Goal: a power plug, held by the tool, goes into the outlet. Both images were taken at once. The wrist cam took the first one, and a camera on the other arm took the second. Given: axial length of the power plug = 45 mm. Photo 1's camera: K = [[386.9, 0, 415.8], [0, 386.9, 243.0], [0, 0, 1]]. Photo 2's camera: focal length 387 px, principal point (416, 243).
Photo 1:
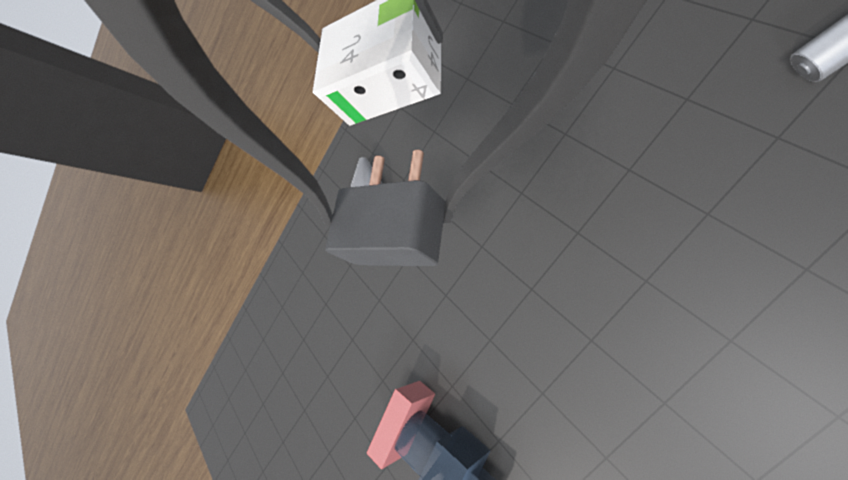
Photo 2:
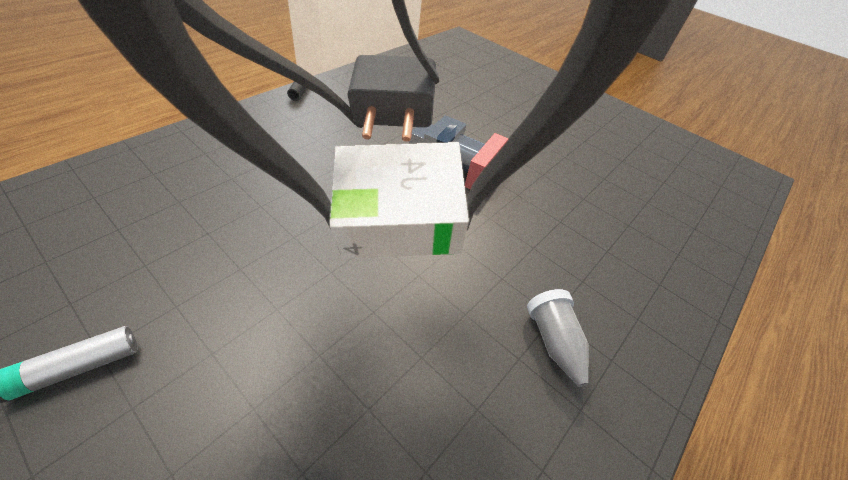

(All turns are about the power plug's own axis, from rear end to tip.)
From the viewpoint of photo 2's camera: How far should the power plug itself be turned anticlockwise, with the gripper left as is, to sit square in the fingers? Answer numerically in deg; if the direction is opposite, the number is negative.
+31.2

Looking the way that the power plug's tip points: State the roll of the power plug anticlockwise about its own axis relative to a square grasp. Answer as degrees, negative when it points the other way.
+31.2
